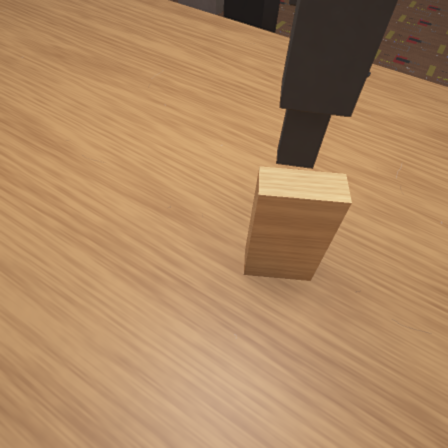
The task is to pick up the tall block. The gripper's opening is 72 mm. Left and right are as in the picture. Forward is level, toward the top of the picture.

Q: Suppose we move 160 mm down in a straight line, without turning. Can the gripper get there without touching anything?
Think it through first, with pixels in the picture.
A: Path of the gripper's tip: (296, 109) to (259, 261)
Height above the table: 159 mm to -1 mm
After 136 mm, the body of the gripper hits the tall block at (294, 169).
Answer: No
